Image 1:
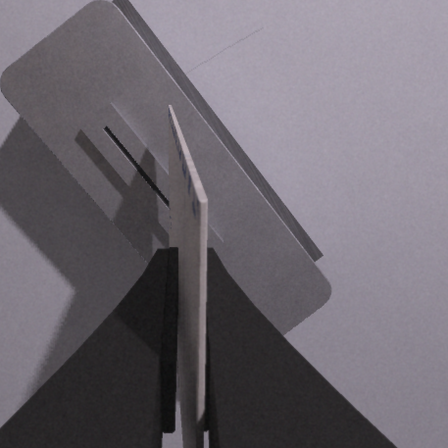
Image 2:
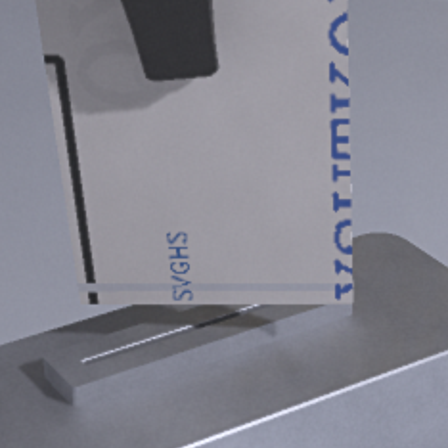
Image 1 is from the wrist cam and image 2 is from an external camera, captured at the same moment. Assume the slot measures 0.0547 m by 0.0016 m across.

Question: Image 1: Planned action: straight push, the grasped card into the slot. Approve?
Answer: No. Swing the grasped card's tail end 3 degrees left and 4 degrees up in the image, pivoting on its tip. Twist it 38 degrees counterclockwise, as seen from its tail end. Shift the grasped card 5.8 mm left and 2.9 mm down in the image. Then slide it straight in.
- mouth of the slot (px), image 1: (154, 187)
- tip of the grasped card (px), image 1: (170, 185)
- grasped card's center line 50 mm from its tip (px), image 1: (179, 262)
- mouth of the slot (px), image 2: (204, 324)
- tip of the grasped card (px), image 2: (216, 303)
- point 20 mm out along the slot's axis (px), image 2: (204, 237)
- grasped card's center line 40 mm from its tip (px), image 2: (200, 121)
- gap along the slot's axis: 8.4 mm
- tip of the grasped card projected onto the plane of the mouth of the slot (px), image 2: (216, 339)
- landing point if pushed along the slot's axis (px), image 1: (170, 179)
